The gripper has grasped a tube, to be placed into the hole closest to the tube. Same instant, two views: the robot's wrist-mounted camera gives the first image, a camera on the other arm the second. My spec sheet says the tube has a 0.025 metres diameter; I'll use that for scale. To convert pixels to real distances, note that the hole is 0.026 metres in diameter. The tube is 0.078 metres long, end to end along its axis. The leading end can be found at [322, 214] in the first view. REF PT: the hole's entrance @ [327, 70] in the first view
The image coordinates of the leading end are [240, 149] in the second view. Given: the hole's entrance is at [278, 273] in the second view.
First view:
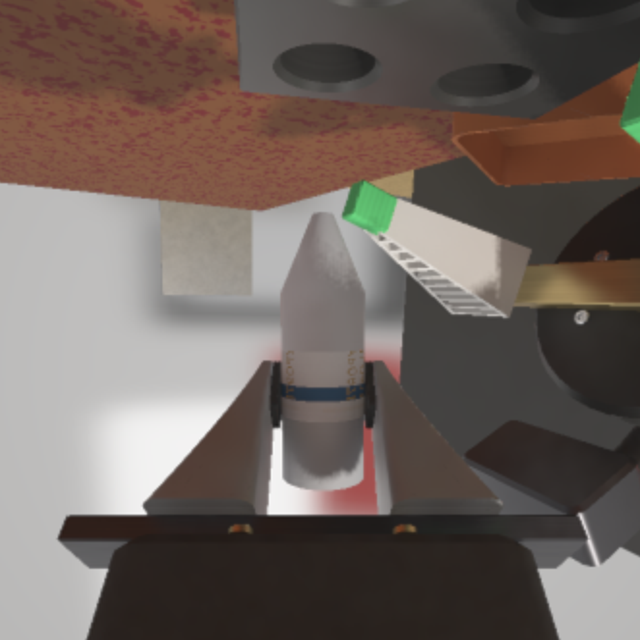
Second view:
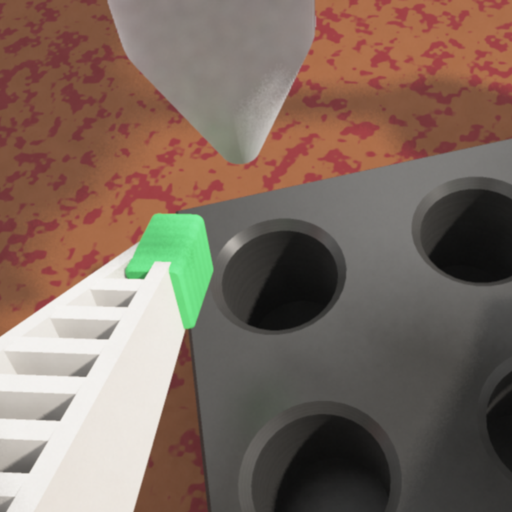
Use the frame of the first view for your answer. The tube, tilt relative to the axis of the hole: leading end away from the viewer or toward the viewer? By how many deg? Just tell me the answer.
away, 5°
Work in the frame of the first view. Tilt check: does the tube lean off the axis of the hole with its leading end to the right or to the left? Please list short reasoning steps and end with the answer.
Leading end at [322, 214]
50 mm back along its center line: [322, 384]
If it were straight, that would be at [317, 381]
The difference has a component of 5.5 px to the right
At about 3.26 px/mm, that's 5.5 / 3.26 = 1.7 mm
Its rear end leans asin(1.7 / 50) = 2° that way, so its leading end points to the left
Answer: left
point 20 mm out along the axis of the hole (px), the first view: [325, 148]
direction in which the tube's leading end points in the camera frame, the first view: [0.00, -0.99, -0.10]
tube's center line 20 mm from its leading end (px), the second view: [222, 42]
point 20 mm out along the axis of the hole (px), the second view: [260, 217]
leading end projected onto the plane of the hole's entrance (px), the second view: [278, 273]
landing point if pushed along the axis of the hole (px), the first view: [327, 70]
